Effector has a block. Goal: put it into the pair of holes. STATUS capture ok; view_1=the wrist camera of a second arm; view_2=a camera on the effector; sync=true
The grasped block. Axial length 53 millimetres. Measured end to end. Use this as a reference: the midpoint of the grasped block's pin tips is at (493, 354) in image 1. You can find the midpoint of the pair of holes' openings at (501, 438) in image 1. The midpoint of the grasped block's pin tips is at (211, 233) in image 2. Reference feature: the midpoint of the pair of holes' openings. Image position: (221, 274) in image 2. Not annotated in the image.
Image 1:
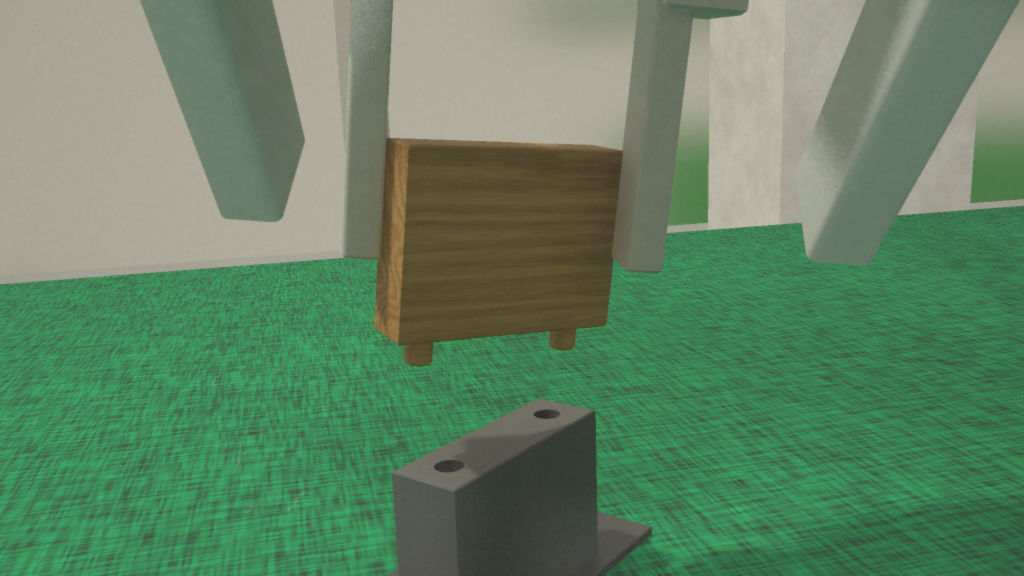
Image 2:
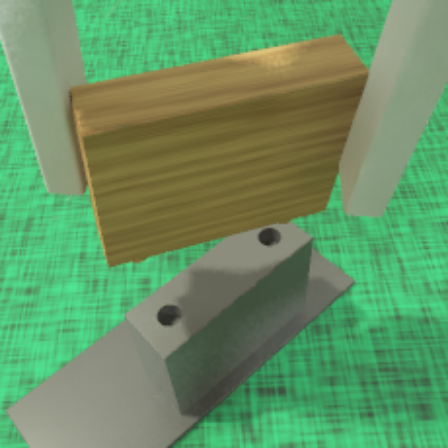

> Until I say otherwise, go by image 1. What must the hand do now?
Tilt the block's upper end 6.6 degrees to the left, pivoting on its lower end. Turn it 22.2 degrees anticlockwise, as seen from its upper end. Move the block 1 mm to the right and 3 mm further from the camera. Then slide it straight in.

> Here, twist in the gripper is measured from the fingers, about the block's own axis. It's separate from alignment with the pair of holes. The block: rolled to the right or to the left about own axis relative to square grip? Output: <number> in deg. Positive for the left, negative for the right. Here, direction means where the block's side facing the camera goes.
-22.9
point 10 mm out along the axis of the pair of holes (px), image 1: (500, 402)
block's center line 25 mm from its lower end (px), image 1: (500, 258)
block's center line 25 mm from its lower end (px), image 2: (215, 173)
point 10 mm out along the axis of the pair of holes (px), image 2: (219, 255)
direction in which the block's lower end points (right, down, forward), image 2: [-0.02, 0.58, 0.82]
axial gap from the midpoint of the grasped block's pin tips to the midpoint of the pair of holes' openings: 24 mm
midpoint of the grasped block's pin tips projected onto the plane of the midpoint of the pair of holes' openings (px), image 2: (216, 280)
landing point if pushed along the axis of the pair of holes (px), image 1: (496, 442)

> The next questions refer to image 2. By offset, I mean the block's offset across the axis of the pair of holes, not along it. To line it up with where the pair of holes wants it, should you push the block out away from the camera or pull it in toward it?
Push out

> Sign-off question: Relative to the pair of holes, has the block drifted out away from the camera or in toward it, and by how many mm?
In toward the camera, 2 mm
